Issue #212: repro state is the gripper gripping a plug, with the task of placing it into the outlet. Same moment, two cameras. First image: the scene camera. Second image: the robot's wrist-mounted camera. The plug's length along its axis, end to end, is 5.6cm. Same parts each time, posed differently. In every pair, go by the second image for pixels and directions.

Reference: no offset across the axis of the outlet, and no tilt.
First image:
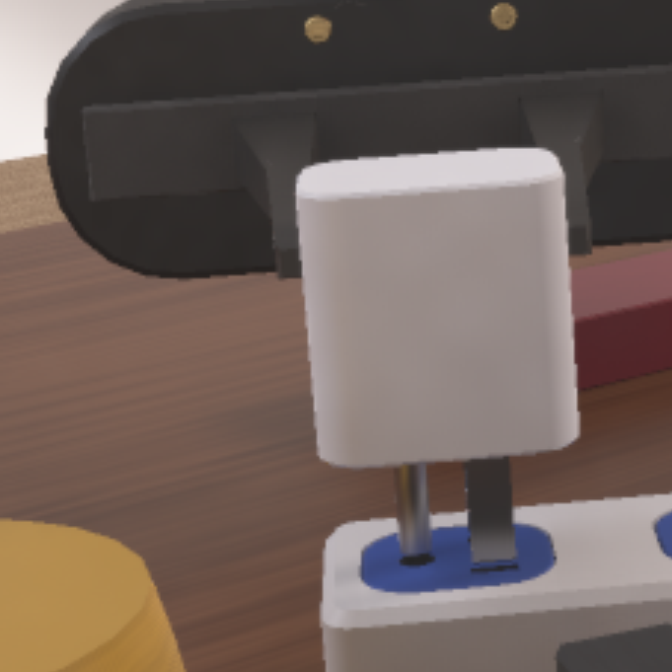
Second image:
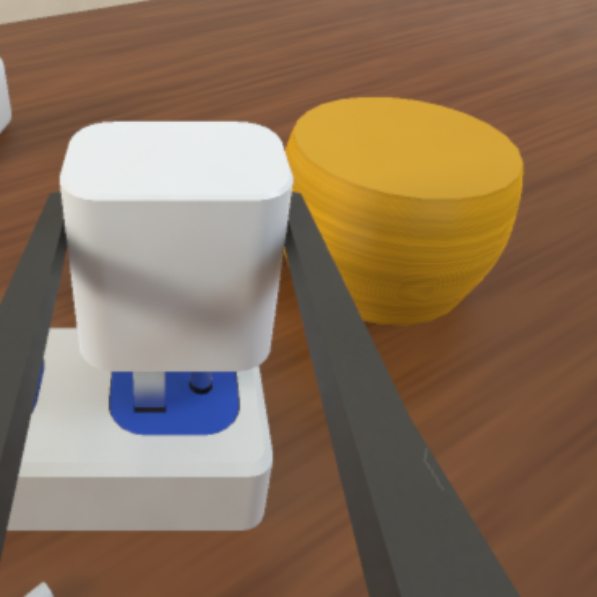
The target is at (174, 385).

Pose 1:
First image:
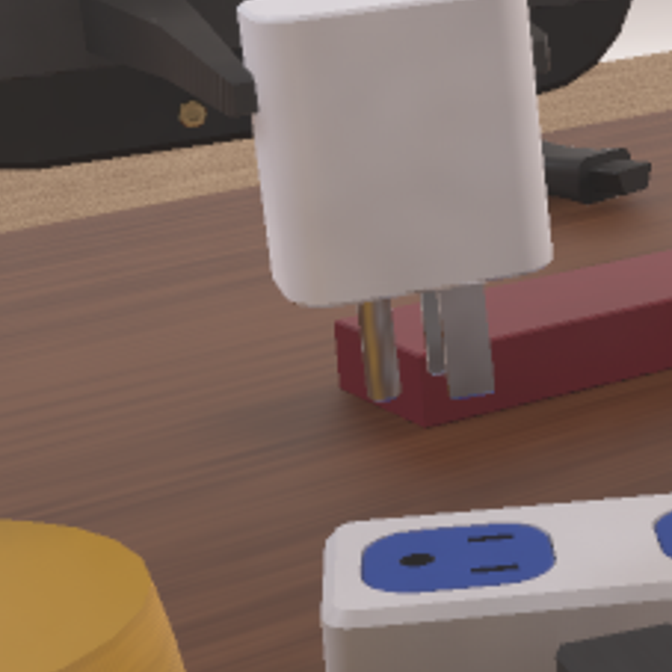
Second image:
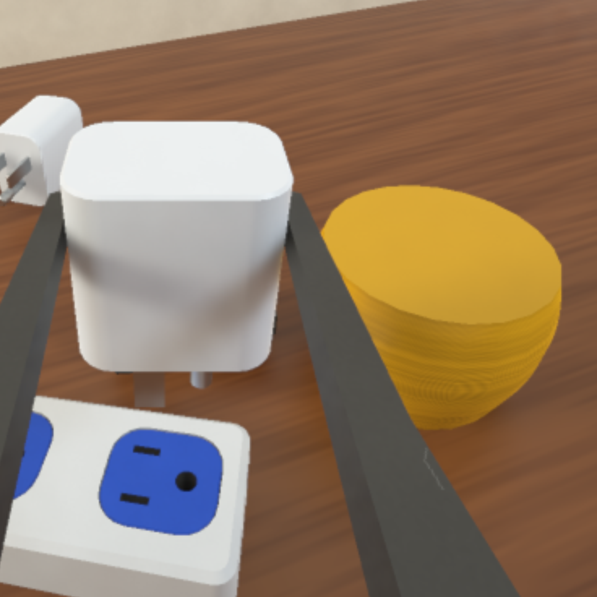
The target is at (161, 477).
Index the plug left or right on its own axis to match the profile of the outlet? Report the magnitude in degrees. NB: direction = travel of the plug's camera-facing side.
Left, 11 degrees

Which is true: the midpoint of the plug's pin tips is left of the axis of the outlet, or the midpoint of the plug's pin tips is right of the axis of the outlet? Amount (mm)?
Right, 4.3 mm

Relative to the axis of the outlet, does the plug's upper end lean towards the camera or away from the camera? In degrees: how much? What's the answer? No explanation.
Away, 1 degree
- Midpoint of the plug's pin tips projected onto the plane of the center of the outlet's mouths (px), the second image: (178, 454)

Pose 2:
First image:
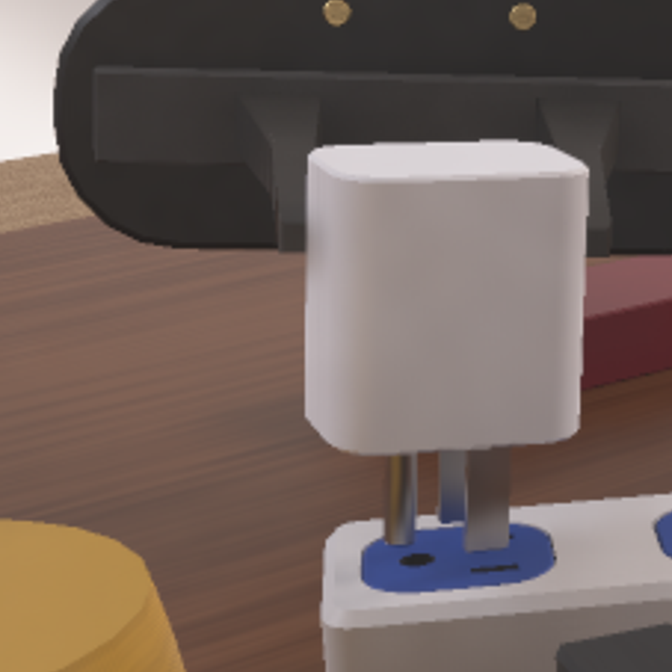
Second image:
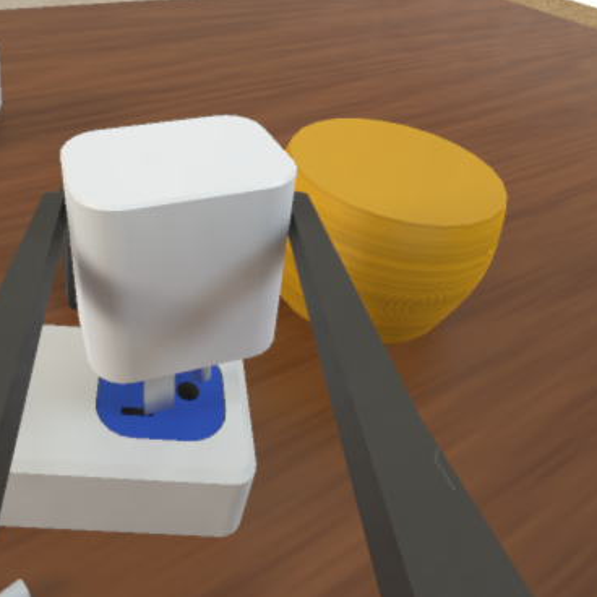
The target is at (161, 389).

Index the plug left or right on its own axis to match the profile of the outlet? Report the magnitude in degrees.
Left, 16 degrees

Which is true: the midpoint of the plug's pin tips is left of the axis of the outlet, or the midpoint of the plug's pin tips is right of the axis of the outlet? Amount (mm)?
Right, 2.5 mm

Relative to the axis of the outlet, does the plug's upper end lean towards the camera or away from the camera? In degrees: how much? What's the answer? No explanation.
Towards, 1 degree
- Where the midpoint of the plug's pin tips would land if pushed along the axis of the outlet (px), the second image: (172, 390)

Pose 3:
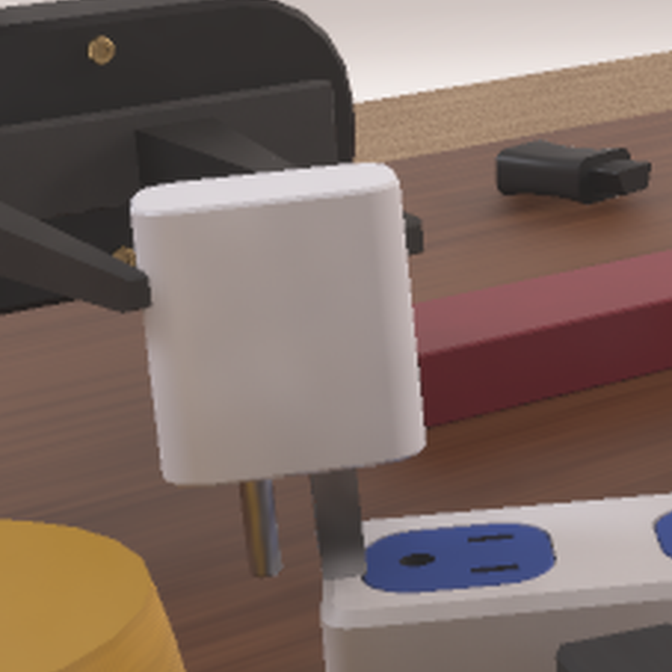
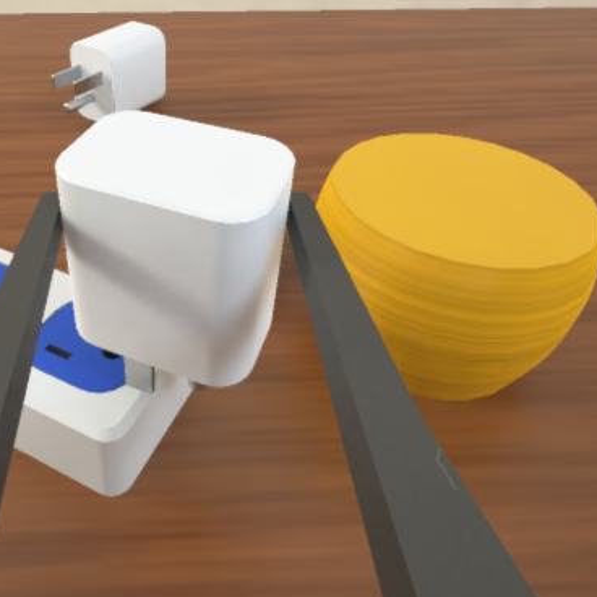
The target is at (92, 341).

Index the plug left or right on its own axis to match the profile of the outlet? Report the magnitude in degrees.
Left, 5 degrees

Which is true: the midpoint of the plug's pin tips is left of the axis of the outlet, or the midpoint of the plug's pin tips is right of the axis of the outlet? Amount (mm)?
Right, 18.3 mm

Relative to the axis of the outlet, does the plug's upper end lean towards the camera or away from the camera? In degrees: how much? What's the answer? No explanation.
Towards, 3 degrees
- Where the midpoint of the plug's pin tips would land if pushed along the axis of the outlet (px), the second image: (173, 375)

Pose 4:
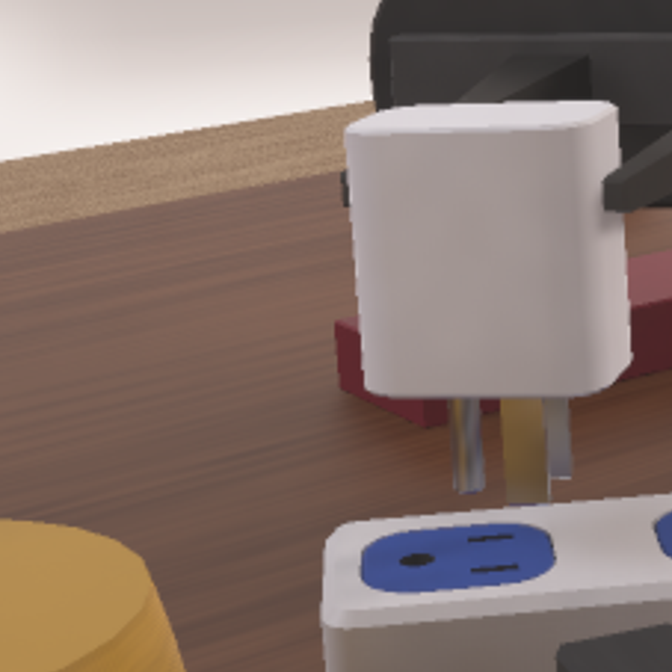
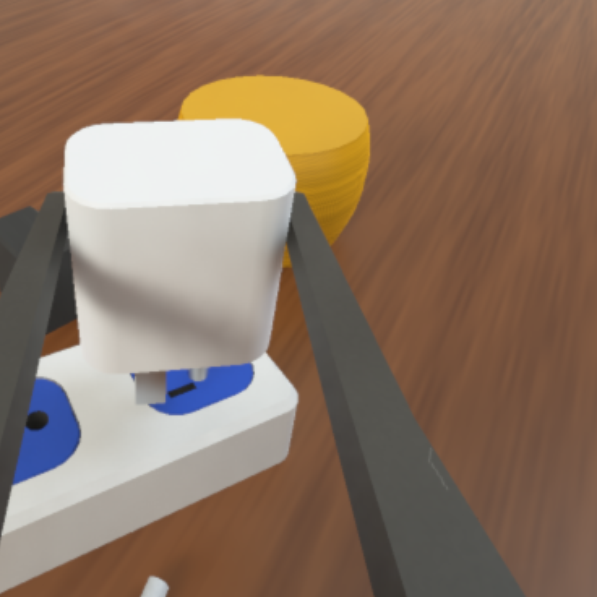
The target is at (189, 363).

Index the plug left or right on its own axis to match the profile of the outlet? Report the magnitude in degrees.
Right, 19 degrees

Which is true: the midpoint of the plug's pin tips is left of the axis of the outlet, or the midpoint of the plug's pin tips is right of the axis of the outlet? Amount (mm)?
Left, 4.1 mm

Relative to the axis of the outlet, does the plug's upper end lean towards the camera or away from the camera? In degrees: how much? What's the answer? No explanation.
Towards, 2 degrees
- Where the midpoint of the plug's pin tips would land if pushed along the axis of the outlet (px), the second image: (171, 396)
